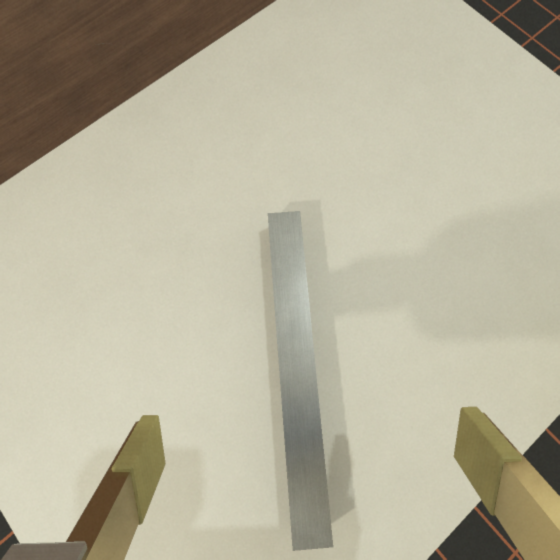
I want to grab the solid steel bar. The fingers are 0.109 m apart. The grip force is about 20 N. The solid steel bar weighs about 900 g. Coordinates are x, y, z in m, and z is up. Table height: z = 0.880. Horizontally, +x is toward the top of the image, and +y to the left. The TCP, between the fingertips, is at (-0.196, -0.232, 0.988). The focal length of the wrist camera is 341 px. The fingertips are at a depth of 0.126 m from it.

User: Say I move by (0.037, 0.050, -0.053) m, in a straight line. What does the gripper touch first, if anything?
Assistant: Nothing

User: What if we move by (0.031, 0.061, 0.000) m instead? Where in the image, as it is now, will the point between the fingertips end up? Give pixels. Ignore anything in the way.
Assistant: (153, 349)

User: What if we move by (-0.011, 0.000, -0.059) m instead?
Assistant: (301, 435)
